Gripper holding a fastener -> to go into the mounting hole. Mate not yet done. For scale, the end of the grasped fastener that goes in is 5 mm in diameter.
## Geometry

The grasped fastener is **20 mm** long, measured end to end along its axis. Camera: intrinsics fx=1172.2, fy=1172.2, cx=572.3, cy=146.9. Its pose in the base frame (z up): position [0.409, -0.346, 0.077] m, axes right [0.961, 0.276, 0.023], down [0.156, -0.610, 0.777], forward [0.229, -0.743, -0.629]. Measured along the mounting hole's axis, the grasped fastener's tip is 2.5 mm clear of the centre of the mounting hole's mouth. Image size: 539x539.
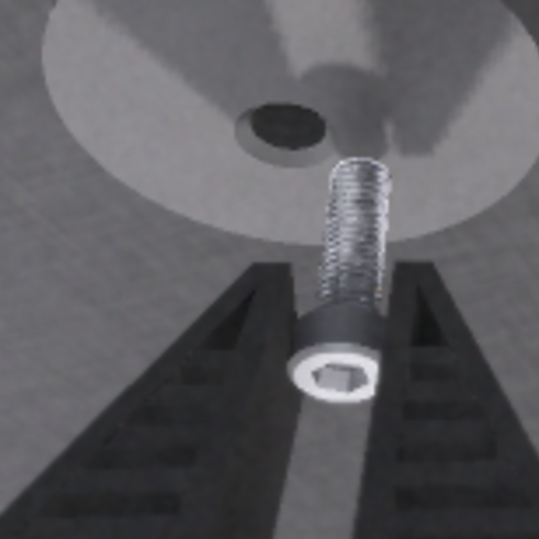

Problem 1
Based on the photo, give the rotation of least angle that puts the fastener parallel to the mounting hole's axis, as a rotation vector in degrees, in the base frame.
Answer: [4, 0, 0]
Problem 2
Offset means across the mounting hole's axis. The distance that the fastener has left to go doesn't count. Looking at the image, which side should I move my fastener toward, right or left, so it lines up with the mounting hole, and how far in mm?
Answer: Left, 6.6 mm
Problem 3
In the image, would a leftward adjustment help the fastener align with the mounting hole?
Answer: Yes
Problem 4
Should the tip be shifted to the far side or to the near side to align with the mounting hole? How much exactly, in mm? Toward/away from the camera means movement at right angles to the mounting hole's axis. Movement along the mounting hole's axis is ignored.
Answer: 0.5 mm to the near side
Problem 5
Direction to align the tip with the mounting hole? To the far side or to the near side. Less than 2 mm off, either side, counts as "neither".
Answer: neither
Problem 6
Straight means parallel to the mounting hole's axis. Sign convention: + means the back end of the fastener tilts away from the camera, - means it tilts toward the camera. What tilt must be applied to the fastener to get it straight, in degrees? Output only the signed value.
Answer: +4
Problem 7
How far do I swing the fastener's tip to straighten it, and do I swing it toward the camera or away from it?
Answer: 4°, toward the camera
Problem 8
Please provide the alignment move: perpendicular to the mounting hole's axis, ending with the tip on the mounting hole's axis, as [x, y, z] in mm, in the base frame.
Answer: [-6.6, 0.3, 0.0]
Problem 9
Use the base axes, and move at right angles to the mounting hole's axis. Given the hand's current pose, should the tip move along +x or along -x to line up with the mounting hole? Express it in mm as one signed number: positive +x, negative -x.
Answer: -6.6
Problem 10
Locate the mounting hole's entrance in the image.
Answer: [286, 136]
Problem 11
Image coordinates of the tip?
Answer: [361, 174]
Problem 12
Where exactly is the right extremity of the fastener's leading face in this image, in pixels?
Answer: [390, 178]
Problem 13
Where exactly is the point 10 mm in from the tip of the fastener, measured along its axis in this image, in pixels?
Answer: [351, 270]
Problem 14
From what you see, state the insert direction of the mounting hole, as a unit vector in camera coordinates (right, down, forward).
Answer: [-0.02, -0.78, 0.63]
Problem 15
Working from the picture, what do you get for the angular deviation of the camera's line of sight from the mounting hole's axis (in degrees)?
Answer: 51
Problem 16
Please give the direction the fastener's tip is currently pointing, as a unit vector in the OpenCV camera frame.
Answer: [-0.05, -0.74, 0.67]
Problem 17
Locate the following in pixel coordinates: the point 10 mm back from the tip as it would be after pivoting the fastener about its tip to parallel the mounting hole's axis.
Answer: [350, 274]
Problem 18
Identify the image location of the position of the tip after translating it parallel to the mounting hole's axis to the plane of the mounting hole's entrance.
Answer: [364, 150]
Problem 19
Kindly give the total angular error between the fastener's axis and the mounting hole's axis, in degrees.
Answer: 4
